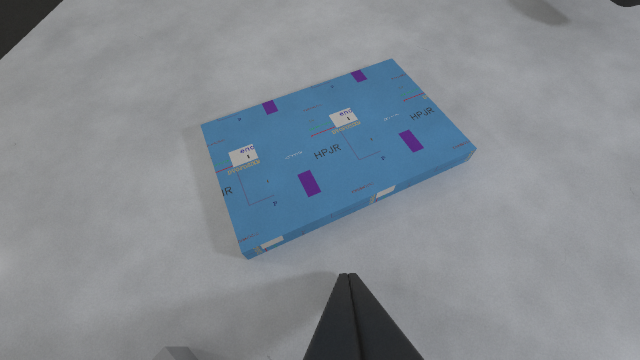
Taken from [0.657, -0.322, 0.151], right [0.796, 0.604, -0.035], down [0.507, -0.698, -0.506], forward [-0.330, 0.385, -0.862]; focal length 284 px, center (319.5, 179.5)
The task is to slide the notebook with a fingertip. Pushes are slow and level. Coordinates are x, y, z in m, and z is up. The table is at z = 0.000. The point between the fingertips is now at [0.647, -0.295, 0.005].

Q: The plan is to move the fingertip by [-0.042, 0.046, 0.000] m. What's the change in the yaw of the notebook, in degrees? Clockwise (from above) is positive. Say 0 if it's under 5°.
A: 0
